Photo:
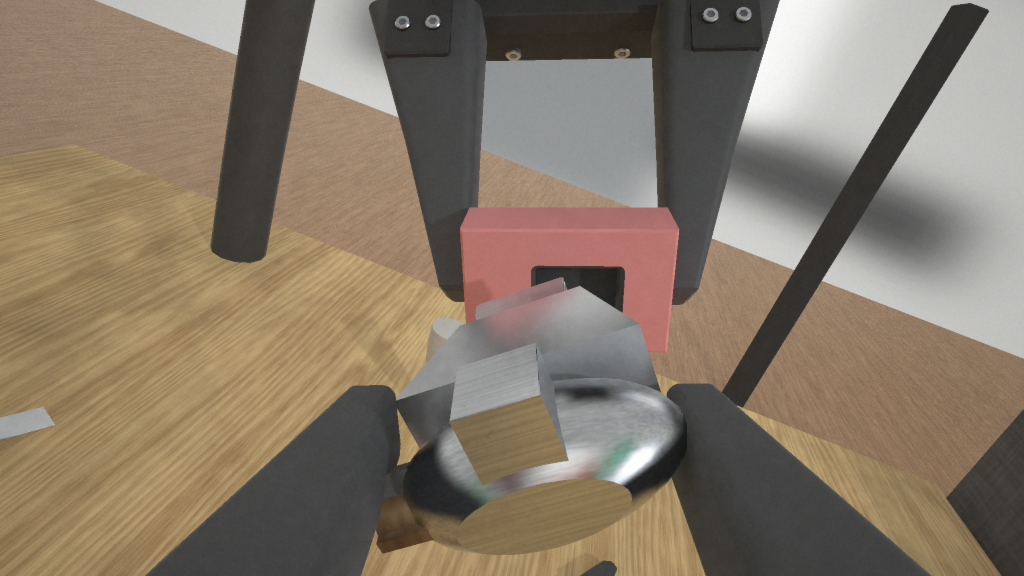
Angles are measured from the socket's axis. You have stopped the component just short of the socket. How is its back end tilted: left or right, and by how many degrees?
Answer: Right, 5°
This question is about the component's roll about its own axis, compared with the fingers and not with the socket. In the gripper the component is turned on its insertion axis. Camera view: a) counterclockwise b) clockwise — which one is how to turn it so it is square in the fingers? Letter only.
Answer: b
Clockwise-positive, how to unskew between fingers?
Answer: +19°
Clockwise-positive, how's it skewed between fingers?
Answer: -19°
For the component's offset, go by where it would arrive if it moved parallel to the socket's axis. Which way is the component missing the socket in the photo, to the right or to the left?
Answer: It's missing it to the left.
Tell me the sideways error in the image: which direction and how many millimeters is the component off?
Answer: Left, 10 mm
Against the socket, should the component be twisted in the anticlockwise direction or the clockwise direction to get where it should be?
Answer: clockwise
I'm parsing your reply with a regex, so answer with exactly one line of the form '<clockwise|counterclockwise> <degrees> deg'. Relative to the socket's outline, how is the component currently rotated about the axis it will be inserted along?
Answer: counterclockwise 19 deg
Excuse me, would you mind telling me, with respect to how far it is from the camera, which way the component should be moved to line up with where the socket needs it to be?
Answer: Farther from the camera
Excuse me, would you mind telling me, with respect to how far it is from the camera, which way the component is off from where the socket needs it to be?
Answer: Too near the camera
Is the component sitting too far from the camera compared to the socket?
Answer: No
